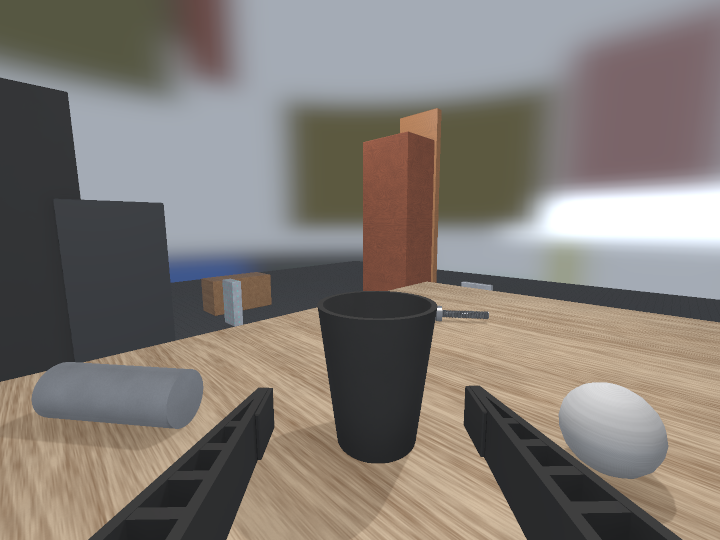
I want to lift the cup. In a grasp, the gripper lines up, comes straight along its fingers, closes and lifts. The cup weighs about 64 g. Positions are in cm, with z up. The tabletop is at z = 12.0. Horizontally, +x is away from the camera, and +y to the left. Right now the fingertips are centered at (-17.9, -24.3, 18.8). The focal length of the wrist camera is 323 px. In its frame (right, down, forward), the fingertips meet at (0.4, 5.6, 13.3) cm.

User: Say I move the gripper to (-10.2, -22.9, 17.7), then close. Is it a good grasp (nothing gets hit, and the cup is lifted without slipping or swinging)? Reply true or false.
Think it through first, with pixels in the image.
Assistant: Open fingertips: (283, 357) and (404, 356)
Their height above the table: 5.7 cm
Way in: a finger hits the cup at (412, 361).
Answer: false

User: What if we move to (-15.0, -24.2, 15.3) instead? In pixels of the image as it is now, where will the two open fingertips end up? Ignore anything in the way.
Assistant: (289, 441) and (441, 439)

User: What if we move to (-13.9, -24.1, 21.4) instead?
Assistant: (288, 319) and (437, 318)
